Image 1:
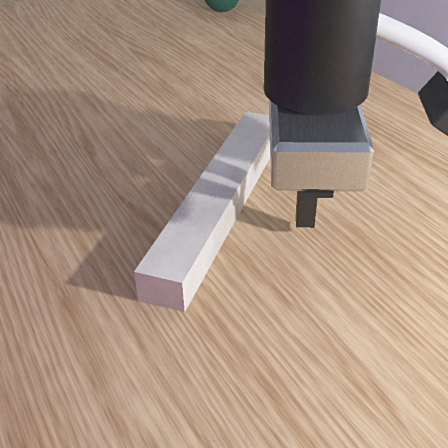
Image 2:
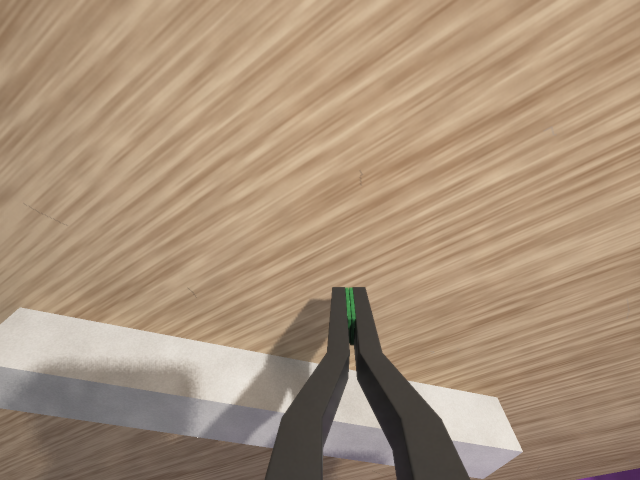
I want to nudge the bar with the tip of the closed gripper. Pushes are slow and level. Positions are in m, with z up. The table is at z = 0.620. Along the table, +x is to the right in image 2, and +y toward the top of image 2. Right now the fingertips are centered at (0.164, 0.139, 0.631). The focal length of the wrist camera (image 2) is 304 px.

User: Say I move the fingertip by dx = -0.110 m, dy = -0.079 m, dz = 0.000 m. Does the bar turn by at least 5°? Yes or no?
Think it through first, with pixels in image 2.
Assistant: The push goes from (348, 300) to (130, 406).
In image 2, it goes mostly left.
The center of mass is at (273, 401). Projected to the push's height, it's at (274, 396).
The push's line passes above the center of mass.
Pushing left, above the center of mass, turns it counterclockwise.
Answer: Yes
